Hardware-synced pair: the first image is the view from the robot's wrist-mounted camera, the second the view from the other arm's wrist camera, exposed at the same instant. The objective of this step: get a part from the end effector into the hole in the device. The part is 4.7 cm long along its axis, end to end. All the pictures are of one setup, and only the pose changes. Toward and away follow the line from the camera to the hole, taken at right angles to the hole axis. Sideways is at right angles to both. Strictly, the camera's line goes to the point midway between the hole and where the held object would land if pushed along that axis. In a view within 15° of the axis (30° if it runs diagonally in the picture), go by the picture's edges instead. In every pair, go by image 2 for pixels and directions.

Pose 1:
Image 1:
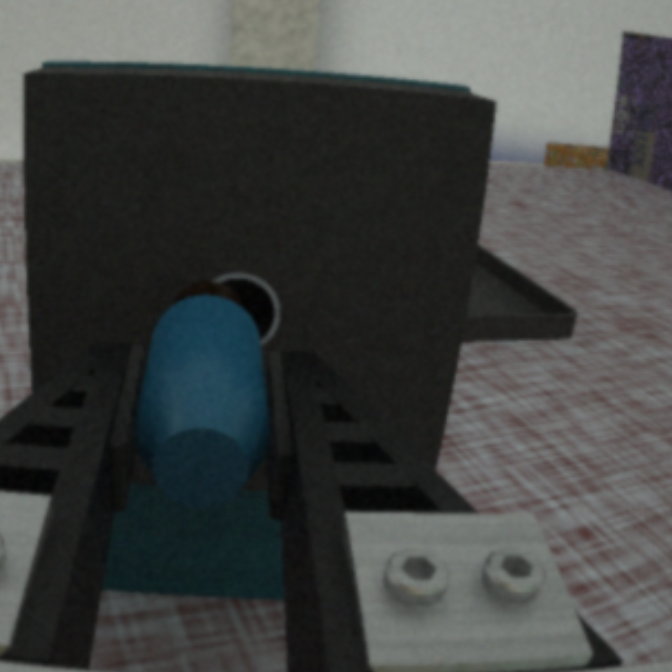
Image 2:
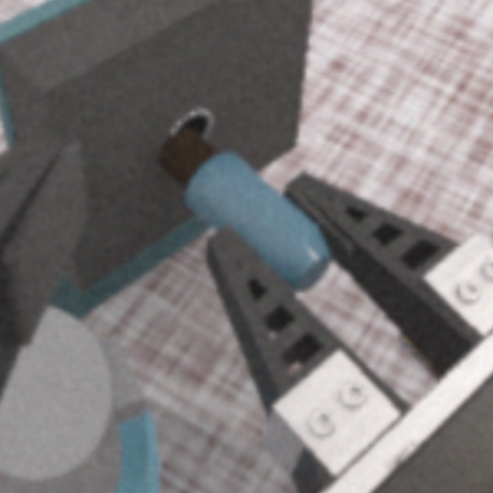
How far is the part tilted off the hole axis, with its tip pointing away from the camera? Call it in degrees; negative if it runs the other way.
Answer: 0
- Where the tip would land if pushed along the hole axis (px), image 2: (173, 144)

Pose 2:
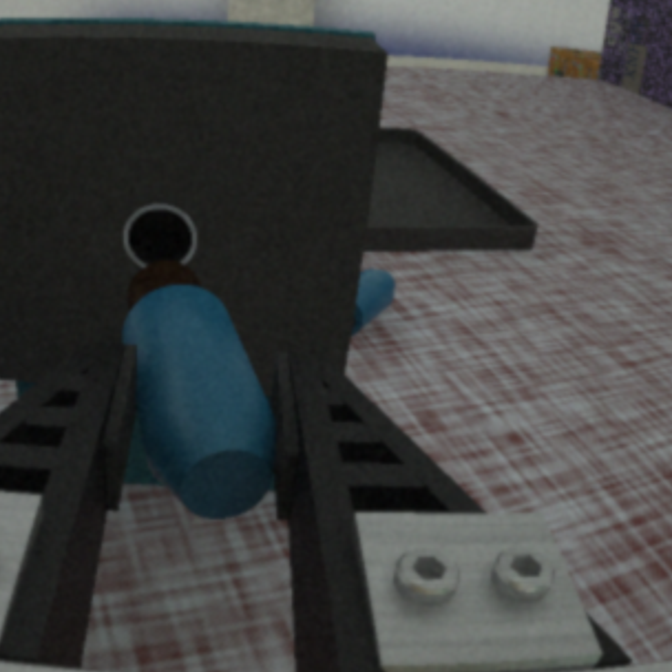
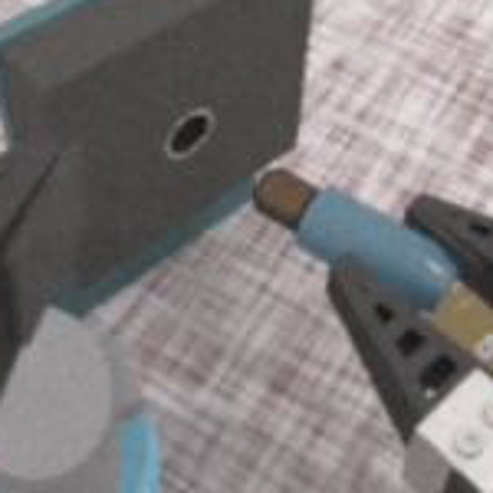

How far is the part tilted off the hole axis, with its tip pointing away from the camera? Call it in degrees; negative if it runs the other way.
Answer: -6
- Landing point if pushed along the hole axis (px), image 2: (196, 125)

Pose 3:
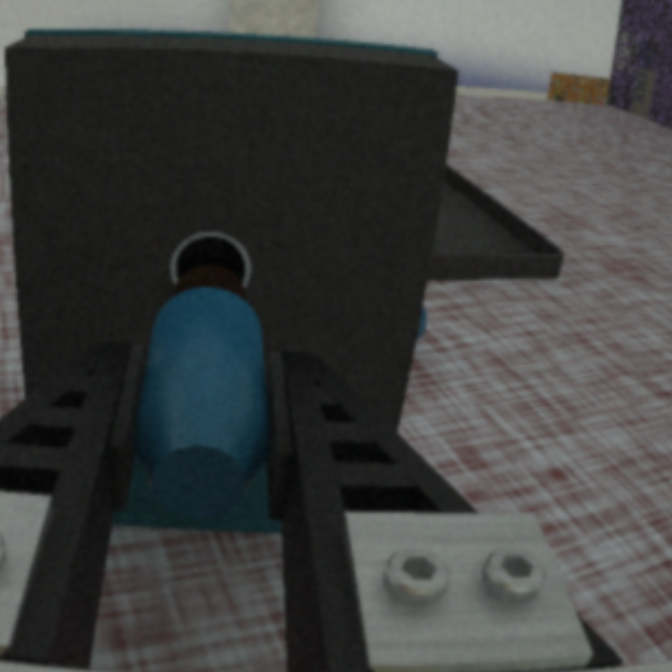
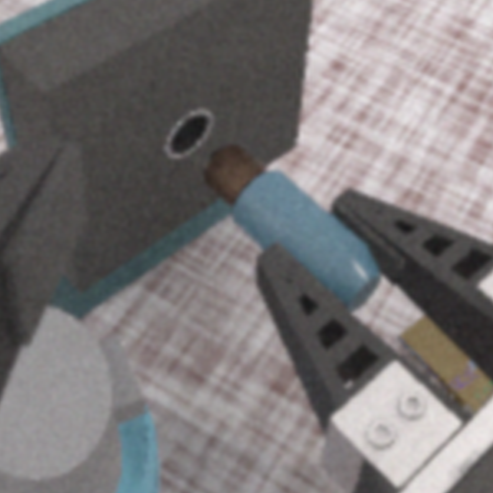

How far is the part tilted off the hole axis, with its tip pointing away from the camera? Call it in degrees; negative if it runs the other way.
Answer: 0
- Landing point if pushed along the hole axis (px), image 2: (189, 133)

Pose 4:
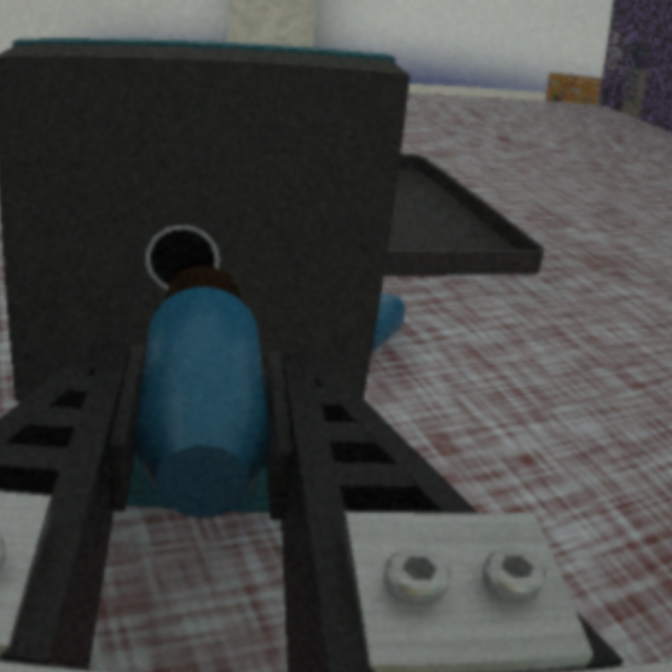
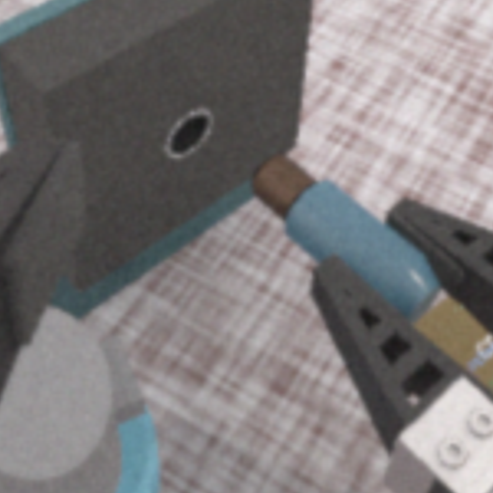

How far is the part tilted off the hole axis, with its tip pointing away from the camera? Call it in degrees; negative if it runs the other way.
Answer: -1
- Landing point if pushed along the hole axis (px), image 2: (203, 116)
